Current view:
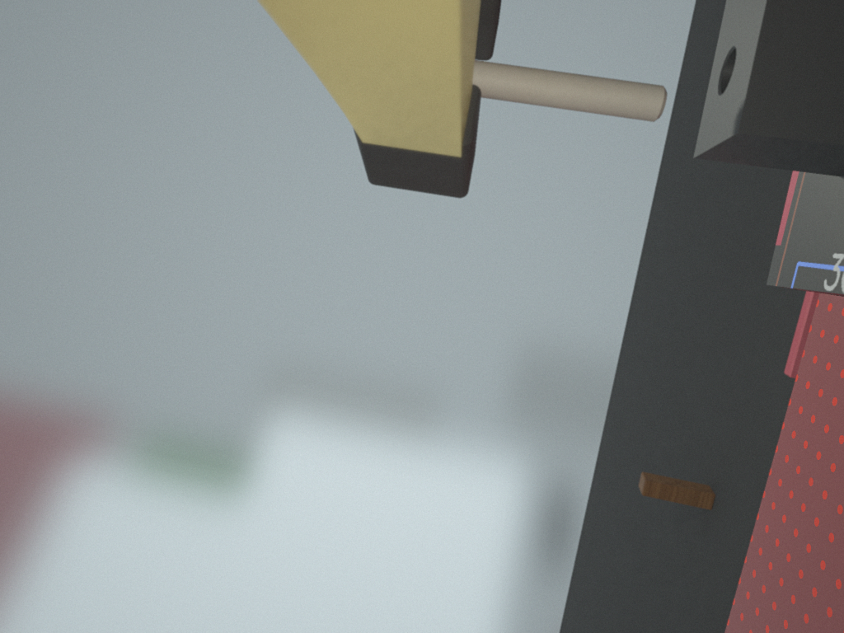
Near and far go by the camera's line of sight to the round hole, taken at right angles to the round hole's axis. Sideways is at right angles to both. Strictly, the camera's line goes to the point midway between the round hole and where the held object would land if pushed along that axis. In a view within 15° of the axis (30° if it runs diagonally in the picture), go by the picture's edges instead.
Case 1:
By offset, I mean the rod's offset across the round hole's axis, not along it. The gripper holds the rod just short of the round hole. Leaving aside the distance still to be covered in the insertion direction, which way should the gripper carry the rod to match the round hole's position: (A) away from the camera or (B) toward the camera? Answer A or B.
A

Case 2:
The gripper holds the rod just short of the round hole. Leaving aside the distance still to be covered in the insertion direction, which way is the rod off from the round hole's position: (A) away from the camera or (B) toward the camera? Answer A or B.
B

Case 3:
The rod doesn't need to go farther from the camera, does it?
Yes, it does.

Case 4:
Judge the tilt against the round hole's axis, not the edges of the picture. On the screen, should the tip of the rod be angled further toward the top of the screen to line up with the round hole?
Yes

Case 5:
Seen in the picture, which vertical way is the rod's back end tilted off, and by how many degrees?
Up, 2°

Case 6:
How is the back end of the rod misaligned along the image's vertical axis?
Tilted up

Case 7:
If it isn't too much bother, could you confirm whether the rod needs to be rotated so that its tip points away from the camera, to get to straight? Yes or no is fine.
No

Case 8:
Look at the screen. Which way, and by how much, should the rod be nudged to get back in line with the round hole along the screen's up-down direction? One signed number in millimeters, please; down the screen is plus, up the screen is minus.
-6 mm

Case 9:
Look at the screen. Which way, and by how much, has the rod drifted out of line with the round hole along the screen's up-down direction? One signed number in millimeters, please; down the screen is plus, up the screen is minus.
+6 mm
